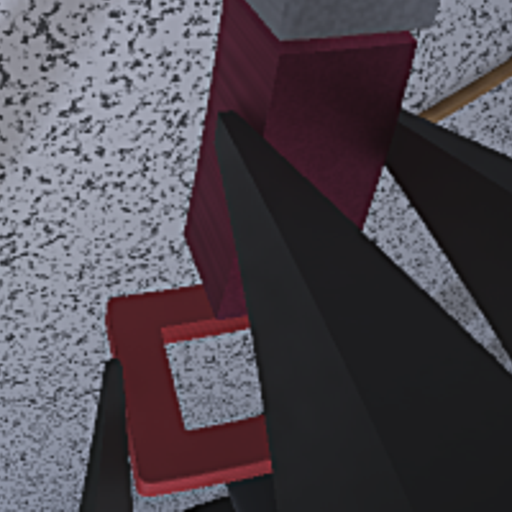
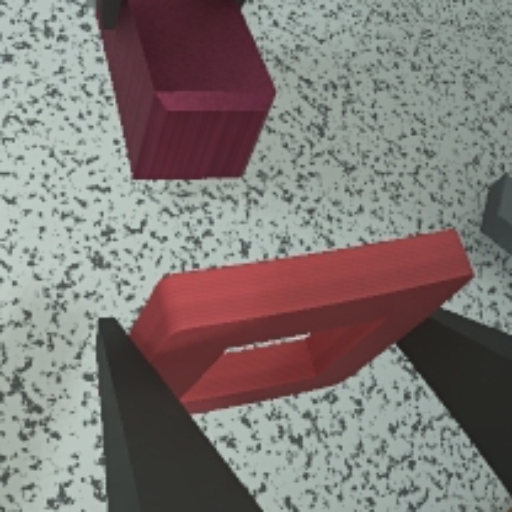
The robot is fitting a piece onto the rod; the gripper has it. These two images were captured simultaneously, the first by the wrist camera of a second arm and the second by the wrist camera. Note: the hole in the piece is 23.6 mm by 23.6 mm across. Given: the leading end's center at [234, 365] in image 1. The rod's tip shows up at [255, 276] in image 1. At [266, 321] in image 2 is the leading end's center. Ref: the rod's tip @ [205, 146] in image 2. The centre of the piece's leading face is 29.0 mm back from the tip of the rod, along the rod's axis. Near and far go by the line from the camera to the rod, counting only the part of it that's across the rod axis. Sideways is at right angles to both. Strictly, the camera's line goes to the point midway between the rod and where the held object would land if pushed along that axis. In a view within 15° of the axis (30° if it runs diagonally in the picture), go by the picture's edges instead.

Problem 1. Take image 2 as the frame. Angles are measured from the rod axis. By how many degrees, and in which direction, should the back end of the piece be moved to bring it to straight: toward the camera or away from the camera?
8°, toward the camera
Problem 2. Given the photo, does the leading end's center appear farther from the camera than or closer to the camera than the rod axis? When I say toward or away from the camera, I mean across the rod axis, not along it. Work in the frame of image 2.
Farther
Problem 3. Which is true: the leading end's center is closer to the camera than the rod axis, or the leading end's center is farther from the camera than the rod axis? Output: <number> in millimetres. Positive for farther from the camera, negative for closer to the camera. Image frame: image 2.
5
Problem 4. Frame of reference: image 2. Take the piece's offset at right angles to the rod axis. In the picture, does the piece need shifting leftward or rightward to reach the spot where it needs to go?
It needs shifting leftward.
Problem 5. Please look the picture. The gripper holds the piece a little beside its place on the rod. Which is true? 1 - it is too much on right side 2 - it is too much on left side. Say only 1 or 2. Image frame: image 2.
1
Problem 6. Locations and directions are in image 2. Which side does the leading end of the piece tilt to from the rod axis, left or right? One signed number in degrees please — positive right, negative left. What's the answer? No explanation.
-1
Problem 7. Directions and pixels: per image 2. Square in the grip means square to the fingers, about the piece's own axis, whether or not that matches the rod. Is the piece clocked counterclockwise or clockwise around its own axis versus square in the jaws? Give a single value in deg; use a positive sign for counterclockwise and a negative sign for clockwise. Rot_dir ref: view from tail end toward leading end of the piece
2
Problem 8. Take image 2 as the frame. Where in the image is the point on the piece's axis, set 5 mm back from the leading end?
[275, 354]
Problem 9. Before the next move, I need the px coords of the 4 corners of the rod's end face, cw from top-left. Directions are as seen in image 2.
[167, 111], [265, 110], [238, 178], [148, 180]
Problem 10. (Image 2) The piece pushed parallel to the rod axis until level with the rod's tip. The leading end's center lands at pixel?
[222, 162]
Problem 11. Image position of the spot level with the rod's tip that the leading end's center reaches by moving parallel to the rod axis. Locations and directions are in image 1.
[269, 257]
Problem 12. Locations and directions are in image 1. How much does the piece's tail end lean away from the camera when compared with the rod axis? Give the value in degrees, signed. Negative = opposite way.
8
